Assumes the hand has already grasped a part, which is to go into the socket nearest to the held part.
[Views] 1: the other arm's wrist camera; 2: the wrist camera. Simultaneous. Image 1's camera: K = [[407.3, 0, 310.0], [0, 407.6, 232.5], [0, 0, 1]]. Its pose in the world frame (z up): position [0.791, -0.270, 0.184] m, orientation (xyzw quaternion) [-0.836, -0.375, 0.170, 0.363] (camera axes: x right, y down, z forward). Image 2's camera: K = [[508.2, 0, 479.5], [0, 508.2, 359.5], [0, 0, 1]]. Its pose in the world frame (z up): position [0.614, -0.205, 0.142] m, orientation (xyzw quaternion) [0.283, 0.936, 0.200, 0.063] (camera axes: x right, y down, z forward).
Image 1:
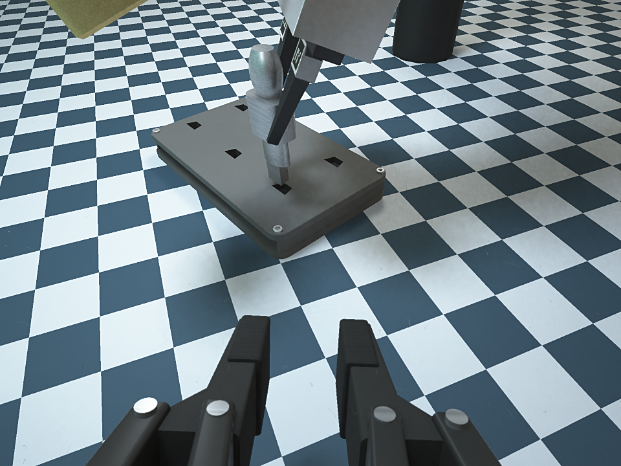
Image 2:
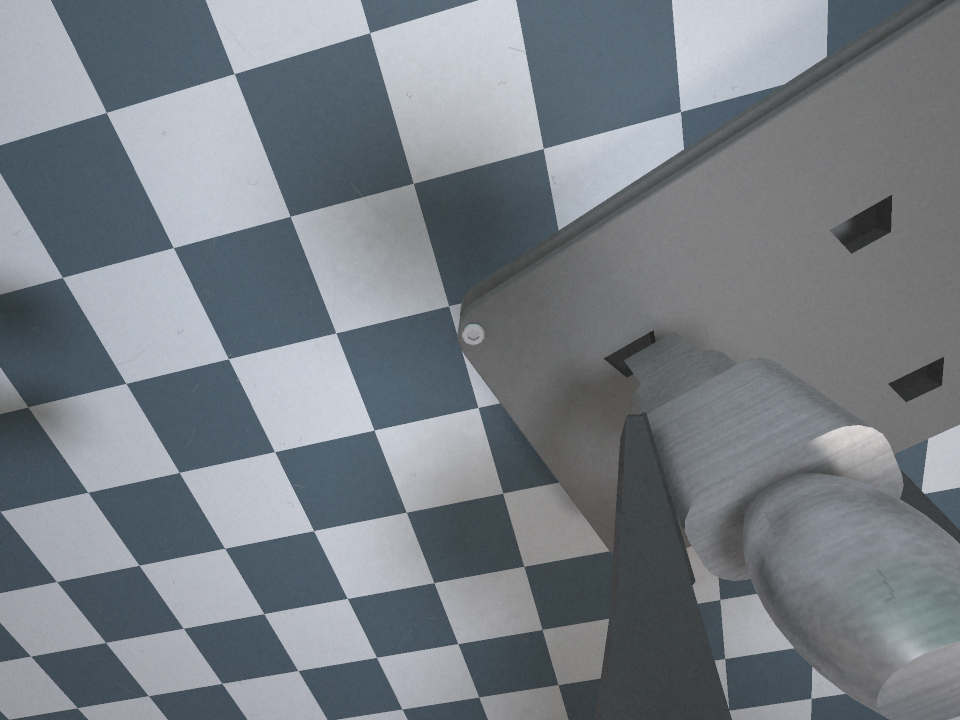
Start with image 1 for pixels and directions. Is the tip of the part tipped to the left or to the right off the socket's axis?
right

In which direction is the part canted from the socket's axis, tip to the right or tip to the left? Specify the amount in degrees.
3° right

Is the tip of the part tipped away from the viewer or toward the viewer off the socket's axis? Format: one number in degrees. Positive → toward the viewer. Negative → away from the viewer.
+1

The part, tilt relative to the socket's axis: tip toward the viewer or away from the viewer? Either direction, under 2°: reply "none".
none

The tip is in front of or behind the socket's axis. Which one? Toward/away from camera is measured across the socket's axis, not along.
behind

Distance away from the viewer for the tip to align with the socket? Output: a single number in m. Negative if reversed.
-0.0036
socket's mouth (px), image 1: (283, 187)
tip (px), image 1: (279, 179)
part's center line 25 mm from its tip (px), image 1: (275, 146)
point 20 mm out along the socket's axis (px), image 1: (281, 162)
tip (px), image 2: (655, 358)
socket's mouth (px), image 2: (635, 356)
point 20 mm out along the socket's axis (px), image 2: (660, 393)
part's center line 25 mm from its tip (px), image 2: (696, 402)
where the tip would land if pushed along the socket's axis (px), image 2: (650, 351)
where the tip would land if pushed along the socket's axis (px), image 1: (280, 184)

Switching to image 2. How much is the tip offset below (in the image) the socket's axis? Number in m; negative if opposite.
-0.0015

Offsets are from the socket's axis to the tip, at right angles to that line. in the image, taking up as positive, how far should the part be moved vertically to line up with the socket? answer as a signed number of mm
-1.5 mm
